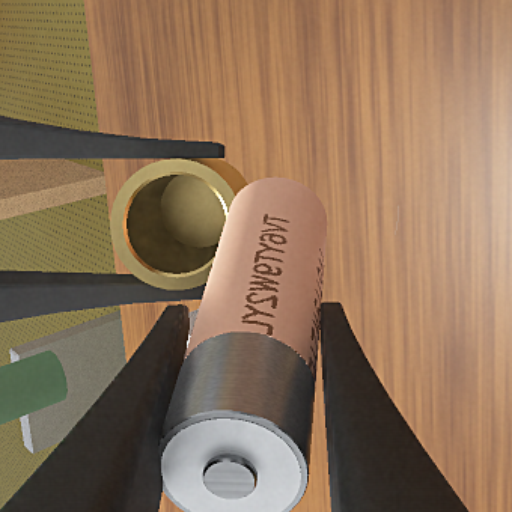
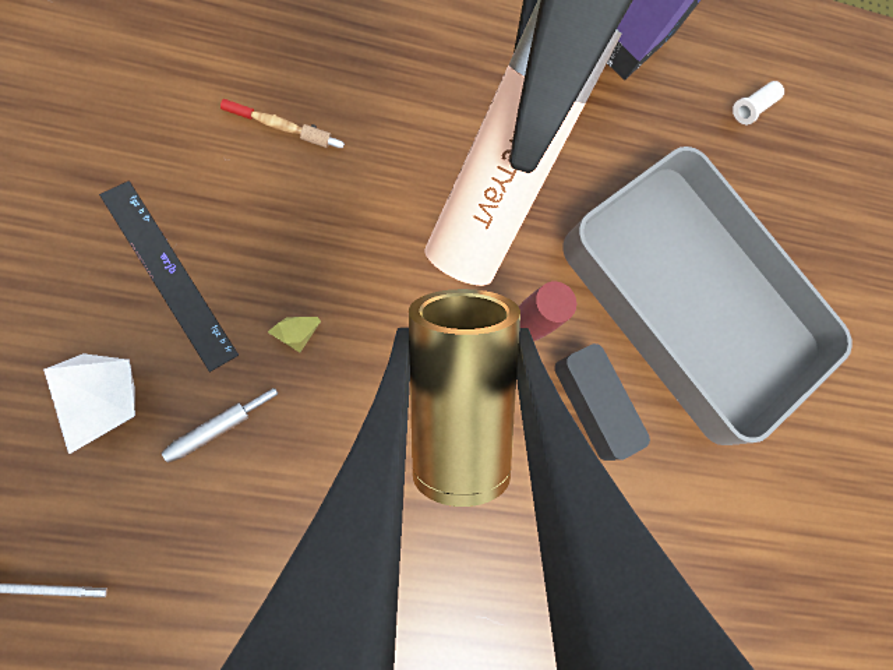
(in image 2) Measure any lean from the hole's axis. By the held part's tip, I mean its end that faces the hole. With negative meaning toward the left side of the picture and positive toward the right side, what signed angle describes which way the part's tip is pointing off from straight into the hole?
-24°

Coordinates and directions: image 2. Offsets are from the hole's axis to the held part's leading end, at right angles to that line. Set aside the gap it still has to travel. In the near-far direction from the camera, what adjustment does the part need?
Move it nearer the camera.

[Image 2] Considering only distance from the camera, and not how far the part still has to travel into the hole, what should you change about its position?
Move it closer to the camera

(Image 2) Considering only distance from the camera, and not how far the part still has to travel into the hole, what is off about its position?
It is too far from the camera

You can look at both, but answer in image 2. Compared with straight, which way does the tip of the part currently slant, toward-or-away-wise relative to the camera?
Away from the camera

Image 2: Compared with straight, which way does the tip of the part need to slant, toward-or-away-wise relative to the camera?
Toward the camera

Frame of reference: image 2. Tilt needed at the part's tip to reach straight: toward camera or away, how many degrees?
Toward, 4°

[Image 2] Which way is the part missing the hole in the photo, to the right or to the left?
It's missing it to the left.

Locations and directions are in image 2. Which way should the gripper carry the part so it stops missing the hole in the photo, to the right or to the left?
It should carry it to the right.

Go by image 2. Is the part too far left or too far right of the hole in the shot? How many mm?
Left, 2 mm
